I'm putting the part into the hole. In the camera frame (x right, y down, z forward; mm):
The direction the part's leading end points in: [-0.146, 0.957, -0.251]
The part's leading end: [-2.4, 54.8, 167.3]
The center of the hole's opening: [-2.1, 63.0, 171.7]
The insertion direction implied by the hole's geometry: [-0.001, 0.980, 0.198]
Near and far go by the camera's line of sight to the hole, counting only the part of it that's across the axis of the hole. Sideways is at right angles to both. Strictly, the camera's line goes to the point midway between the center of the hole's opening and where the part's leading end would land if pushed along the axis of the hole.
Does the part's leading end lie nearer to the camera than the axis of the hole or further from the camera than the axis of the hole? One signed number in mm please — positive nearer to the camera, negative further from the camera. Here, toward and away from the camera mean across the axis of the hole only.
2.7
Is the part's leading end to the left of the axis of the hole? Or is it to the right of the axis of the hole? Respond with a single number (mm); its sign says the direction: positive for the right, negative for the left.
-0.3
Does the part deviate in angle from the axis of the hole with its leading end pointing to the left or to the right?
left
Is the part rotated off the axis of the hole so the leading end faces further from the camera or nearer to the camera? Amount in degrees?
26.0° nearer
